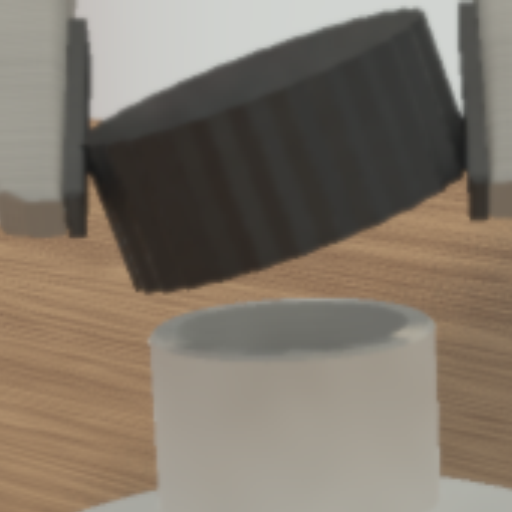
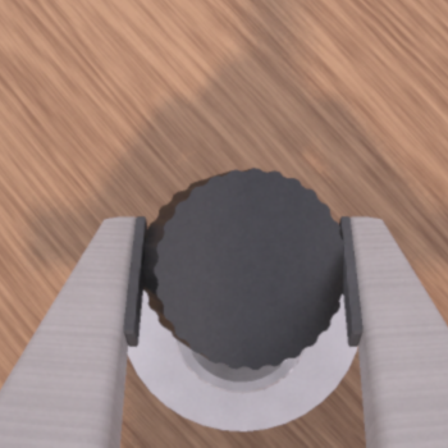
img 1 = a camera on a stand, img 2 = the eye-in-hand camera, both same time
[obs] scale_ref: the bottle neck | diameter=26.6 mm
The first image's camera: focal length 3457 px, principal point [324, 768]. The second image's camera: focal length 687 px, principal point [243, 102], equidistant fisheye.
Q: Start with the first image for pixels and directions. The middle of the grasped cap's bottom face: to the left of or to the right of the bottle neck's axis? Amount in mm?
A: right, 1.5 mm
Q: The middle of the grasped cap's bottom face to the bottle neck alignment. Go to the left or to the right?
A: left
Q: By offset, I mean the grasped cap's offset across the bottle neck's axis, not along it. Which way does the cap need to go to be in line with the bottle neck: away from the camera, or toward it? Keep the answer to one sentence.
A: It needs to go away from the camera.
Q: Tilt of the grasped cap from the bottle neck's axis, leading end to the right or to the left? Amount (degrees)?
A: right, 18°
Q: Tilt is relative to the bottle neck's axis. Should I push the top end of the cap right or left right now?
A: Right
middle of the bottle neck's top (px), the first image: [291, 325]
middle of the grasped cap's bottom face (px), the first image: [304, 222]
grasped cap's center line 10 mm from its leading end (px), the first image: [264, 115]
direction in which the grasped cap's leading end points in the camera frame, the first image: [0.35, 0.89, 0.31]
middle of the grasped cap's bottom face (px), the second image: [230, 265]
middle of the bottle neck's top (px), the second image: [241, 328]
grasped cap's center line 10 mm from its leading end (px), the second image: [248, 268]
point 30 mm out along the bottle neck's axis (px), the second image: [240, 355]
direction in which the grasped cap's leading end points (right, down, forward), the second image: [-0.31, 0.18, 0.93]
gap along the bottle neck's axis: 11.8 mm
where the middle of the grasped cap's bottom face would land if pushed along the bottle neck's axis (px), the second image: [231, 262]
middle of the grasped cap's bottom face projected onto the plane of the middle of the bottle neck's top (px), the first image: [310, 353]
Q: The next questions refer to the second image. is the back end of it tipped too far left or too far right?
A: right
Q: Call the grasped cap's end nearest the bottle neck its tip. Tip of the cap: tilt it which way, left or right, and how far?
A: 18° to the right
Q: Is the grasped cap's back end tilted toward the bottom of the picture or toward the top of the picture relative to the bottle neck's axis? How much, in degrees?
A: 0°
